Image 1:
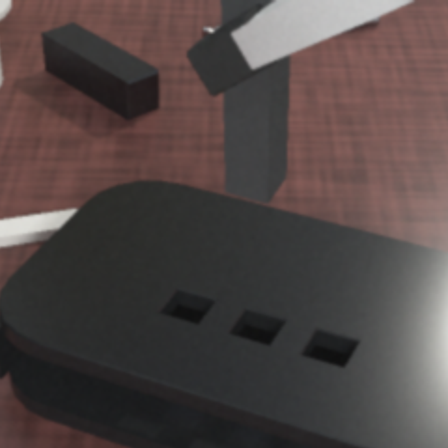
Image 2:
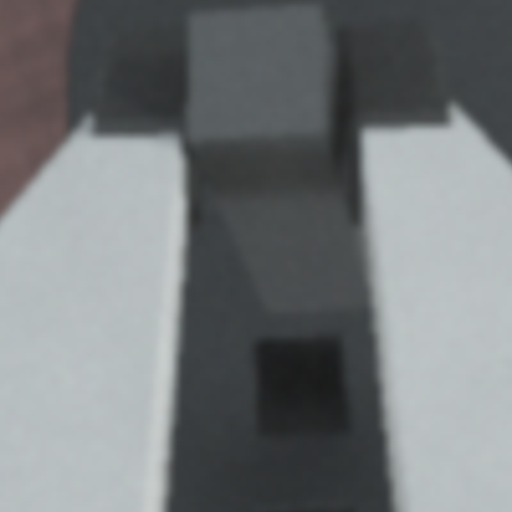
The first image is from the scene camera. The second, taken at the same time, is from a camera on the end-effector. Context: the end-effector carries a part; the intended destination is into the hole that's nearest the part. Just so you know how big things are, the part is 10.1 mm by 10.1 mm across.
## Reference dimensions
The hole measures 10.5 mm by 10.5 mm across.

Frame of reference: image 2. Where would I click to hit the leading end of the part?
x=318, y=257
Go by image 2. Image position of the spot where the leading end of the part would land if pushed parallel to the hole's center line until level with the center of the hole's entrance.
x=318, y=357
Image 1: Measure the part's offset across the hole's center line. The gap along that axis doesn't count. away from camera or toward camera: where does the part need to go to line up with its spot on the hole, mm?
toward camera, 3.0 mm
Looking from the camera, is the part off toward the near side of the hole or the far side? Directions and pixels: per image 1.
Far side
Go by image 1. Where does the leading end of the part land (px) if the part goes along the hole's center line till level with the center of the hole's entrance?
x=250, y=317
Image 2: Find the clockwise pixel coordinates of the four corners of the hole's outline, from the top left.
x=253, y=338, x=343, y=334, x=350, y=429, x=257, y=434
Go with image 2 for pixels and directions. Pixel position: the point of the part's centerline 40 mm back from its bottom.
x=265, y=100
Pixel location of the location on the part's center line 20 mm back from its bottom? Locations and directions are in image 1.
x=256, y=103
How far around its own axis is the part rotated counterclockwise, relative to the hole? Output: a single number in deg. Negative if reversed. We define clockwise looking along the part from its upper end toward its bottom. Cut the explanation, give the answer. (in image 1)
-1
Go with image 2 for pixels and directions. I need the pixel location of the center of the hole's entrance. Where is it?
x=300, y=383
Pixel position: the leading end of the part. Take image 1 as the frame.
x=256, y=185
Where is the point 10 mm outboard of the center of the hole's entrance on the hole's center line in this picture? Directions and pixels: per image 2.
x=300, y=360
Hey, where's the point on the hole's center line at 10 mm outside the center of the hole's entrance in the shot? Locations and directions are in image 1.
x=259, y=292
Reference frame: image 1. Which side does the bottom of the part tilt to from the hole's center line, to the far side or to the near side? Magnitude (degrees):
far side, 6°
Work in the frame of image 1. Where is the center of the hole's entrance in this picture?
x=257, y=326
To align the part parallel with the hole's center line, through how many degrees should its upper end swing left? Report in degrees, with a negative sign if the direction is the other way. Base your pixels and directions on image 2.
-6
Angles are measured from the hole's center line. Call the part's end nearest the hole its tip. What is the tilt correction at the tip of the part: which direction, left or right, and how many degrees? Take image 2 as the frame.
Left, 6°
